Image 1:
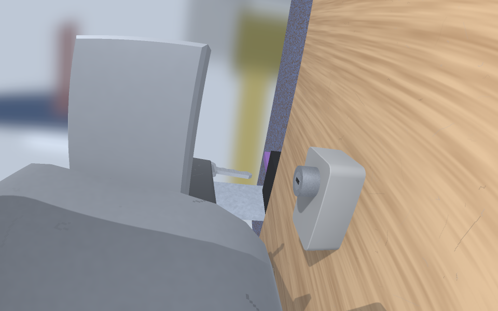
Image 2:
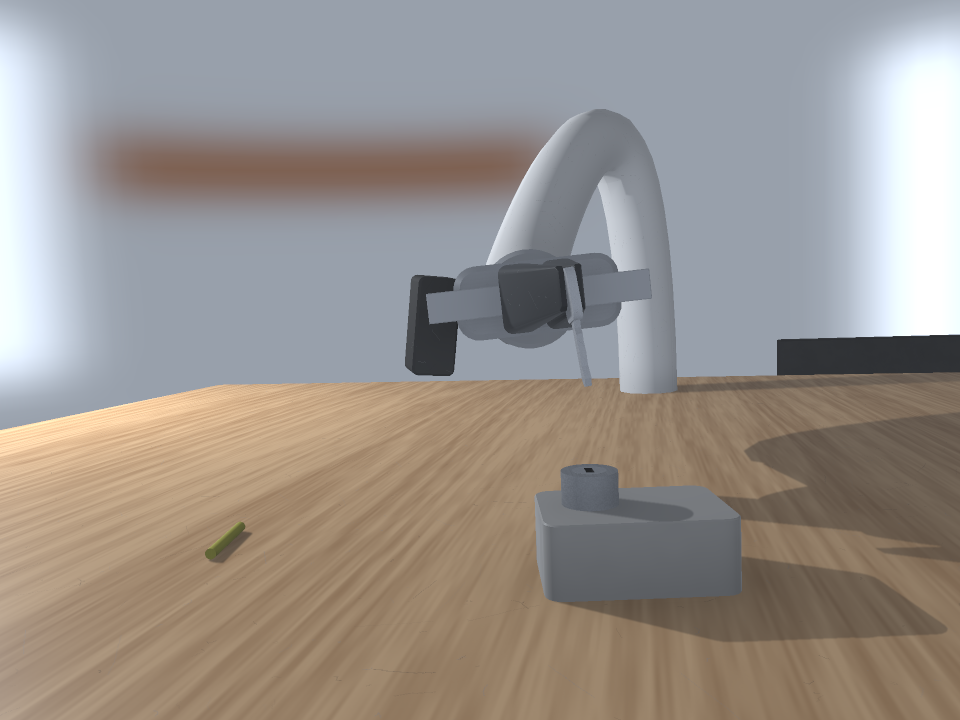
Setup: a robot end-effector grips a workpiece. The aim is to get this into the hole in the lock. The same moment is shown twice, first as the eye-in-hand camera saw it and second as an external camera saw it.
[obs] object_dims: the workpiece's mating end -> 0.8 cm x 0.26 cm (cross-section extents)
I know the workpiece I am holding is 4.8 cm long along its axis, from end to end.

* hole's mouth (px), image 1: (297, 180)
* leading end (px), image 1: (251, 175)
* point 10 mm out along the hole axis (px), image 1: (284, 179)
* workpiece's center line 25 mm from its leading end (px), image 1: (218, 170)
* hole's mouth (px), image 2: (589, 470)
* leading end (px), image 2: (588, 386)
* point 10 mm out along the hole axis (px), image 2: (588, 446)
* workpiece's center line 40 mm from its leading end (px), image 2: (569, 288)
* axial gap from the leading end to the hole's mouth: 34.8 mm
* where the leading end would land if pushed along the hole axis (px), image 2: (590, 471)
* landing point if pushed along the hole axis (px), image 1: (296, 179)
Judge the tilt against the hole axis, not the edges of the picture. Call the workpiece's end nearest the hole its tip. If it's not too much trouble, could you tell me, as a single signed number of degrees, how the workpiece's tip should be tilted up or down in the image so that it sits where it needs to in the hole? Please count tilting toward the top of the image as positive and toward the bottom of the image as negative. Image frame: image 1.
+4°
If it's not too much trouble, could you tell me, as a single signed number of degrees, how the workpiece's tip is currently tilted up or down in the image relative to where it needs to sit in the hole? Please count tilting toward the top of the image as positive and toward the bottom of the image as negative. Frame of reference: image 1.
-4°
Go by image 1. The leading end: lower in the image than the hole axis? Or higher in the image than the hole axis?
higher
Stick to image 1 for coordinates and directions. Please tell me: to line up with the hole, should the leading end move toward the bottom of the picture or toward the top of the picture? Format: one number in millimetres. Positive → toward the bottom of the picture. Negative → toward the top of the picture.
0.9
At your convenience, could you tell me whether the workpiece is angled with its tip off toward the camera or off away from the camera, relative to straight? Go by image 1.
Away
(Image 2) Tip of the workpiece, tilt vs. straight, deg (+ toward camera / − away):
7°
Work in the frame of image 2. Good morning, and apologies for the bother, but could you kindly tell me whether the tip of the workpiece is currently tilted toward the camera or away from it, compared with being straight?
Toward
